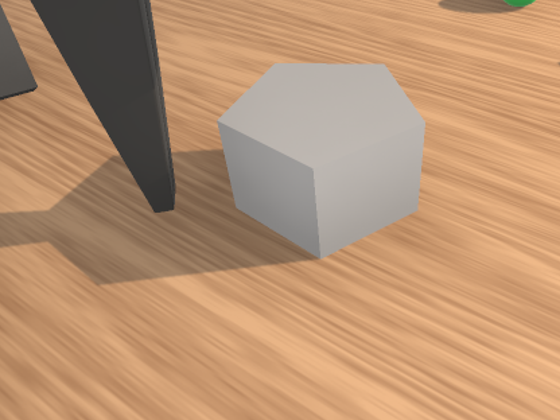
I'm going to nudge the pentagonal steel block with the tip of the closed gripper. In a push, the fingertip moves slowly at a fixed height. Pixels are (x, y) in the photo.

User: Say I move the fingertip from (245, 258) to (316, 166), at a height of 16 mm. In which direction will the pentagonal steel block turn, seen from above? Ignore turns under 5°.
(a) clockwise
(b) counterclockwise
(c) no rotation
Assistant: c
